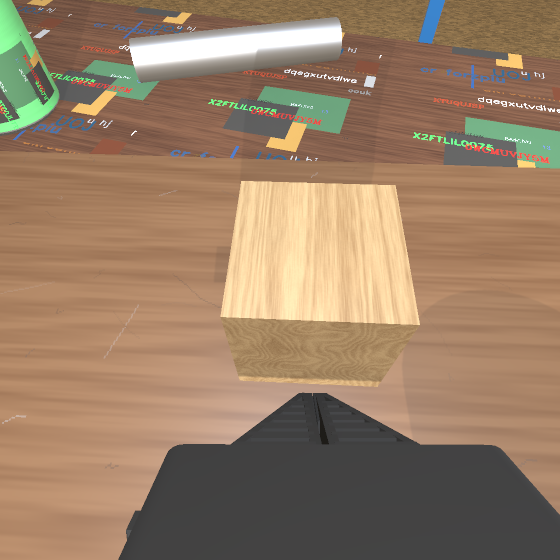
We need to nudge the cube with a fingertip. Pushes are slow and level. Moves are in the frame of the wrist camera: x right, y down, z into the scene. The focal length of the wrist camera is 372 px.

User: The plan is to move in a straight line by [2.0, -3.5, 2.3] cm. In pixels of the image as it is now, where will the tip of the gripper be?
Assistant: [355, 307]

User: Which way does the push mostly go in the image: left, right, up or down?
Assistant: up

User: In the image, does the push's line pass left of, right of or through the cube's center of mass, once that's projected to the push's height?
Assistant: Right of it

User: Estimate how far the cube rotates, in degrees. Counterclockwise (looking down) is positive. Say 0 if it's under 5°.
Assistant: 23
